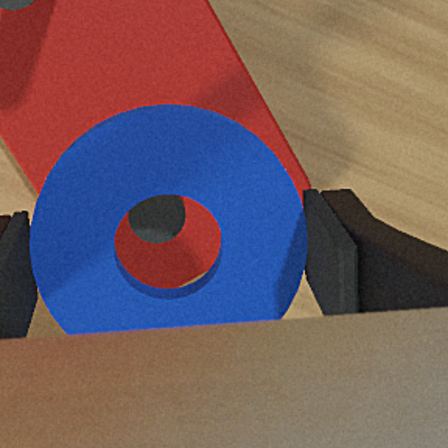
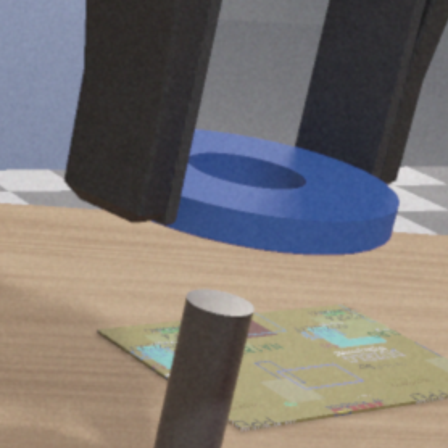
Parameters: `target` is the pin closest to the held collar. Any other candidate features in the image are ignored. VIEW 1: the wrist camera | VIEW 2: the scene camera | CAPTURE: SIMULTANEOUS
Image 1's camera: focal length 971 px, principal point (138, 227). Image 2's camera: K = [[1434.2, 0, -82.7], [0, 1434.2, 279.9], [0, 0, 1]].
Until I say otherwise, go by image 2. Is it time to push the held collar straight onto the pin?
Yes. It's lined up and straight, so guide it straight on.
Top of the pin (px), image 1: (156, 215)
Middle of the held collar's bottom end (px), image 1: (167, 238)
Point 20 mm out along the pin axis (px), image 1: (158, 249)
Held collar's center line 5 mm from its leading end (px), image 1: (168, 247)
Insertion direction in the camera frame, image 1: [0.01, -0.28, 0.96]
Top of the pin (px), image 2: (220, 302)
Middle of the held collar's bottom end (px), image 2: (239, 202)
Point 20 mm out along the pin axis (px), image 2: (248, 178)
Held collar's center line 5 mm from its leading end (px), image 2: (246, 170)
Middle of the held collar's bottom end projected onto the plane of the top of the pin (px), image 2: (216, 305)
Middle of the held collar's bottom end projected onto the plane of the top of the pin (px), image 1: (165, 211)
